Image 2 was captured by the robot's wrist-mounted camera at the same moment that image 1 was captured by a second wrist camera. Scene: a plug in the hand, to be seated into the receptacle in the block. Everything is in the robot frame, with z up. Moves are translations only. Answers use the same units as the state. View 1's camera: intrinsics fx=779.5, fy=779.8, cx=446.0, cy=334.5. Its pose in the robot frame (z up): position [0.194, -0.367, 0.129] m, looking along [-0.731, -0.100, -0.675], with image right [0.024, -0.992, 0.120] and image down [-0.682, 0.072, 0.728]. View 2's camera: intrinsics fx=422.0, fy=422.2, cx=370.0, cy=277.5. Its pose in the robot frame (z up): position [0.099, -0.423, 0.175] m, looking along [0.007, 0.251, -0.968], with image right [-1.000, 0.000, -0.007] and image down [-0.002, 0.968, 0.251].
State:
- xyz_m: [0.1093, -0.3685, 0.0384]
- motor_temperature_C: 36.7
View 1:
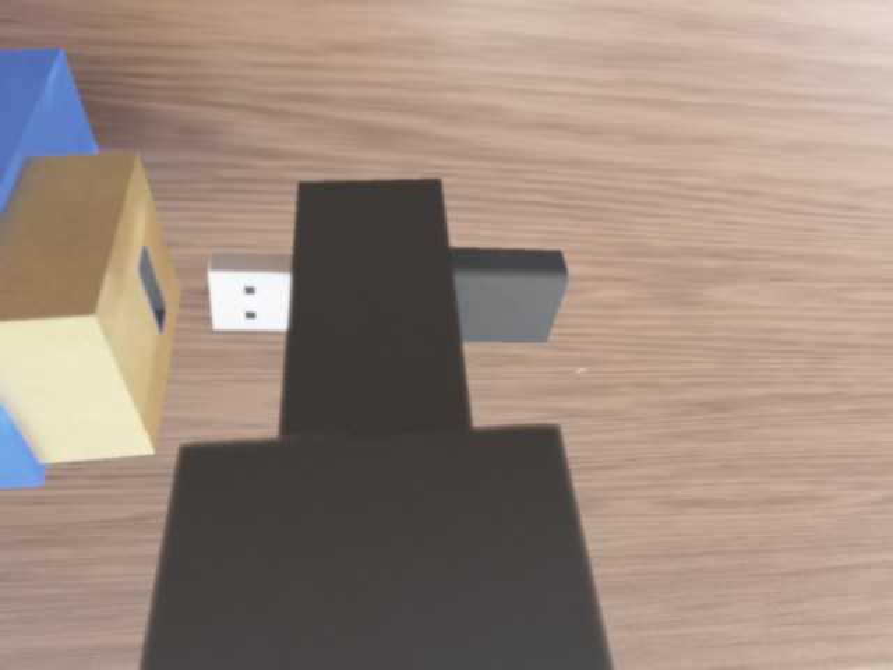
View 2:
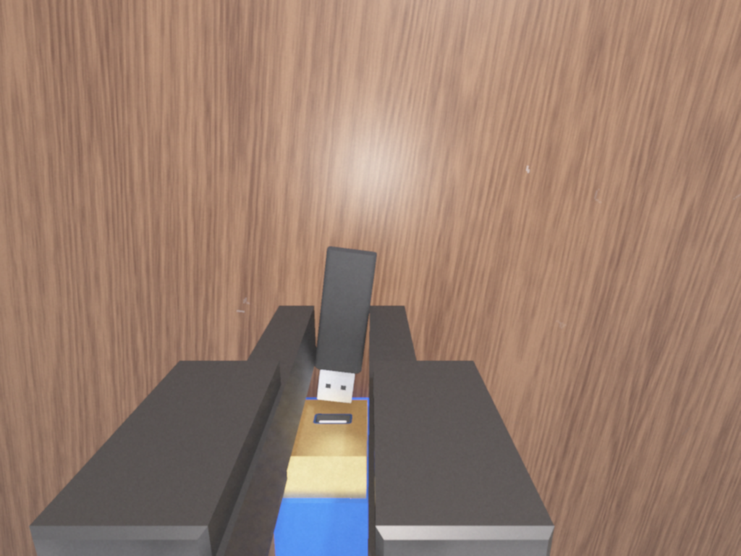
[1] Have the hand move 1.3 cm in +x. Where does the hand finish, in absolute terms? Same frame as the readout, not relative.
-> [0.1223, -0.3685, 0.0384]
